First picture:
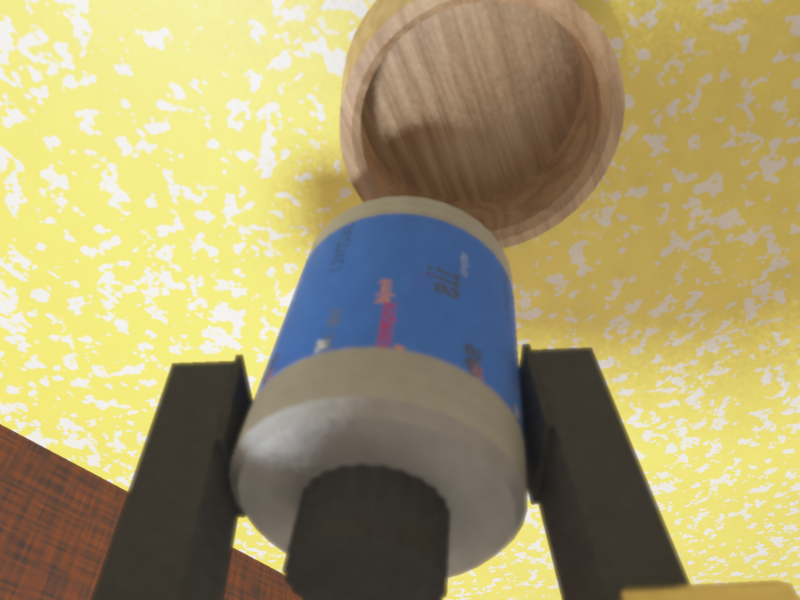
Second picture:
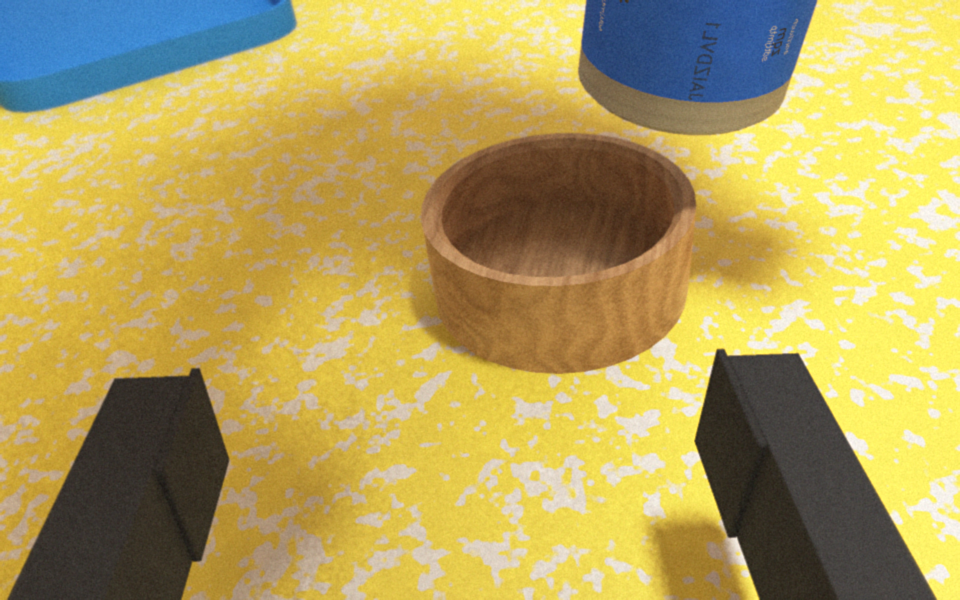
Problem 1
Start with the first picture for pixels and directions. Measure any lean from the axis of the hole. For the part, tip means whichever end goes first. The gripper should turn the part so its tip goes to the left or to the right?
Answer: So the tip goes to the left.
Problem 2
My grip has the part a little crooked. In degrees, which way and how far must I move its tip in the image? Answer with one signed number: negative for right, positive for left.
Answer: 8°
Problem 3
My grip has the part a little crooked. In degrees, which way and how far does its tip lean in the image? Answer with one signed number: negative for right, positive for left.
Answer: -8°
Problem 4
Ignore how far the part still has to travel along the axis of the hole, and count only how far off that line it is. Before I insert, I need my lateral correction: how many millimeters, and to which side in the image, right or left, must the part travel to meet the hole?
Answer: 24.1 mm, right
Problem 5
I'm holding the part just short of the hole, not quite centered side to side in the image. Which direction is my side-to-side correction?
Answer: Rightward.
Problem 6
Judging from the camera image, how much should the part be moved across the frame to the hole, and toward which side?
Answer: 24.1 mm toward the right
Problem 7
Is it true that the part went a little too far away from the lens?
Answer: Yes
